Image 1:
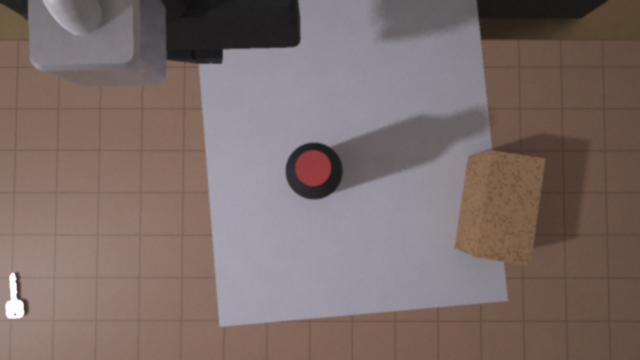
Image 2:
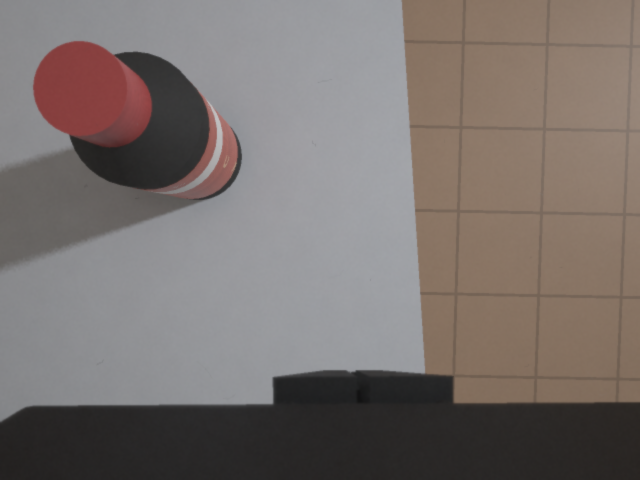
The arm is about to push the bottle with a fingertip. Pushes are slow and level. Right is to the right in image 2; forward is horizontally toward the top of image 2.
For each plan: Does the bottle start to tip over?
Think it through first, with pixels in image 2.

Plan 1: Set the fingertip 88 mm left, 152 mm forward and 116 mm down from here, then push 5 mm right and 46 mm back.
Center of mass: (166, 137)
Path: (178, 43) to (187, 127)
The push is 12 mm up, and the edge of the base is 26 mm past the center of mass.
Tipping takes table friction over about 2.2, and most tables have less.
Answer: No
